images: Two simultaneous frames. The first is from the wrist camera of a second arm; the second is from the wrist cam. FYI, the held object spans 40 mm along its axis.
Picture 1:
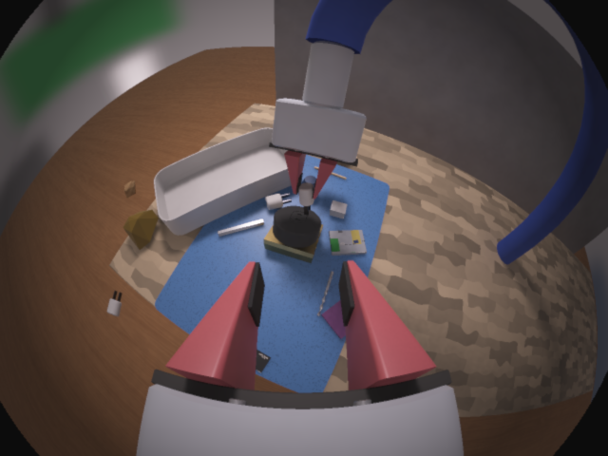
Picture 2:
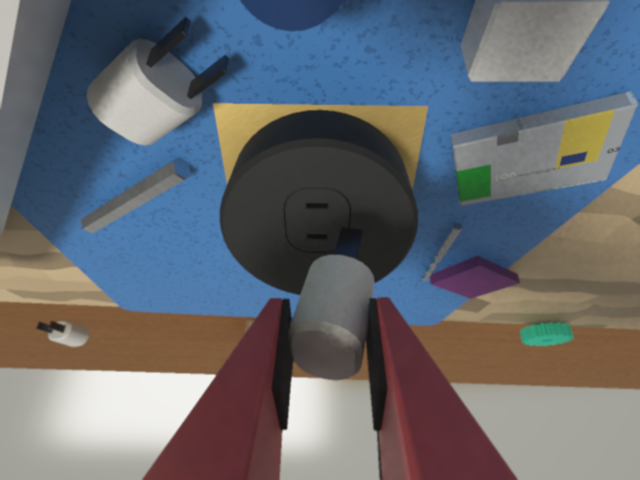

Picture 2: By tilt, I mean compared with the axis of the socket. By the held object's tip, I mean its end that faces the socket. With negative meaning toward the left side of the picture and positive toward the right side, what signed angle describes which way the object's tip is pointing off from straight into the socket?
+12°
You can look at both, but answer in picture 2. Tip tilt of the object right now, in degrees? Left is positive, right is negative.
-12°
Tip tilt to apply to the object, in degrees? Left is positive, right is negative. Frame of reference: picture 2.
+12°
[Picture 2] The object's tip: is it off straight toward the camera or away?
Toward, by 2°.
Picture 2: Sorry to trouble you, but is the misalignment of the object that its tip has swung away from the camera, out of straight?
No
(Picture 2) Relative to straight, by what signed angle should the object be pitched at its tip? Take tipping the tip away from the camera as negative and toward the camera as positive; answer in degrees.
-2°
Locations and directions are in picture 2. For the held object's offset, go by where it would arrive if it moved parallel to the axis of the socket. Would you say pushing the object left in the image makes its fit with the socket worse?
No
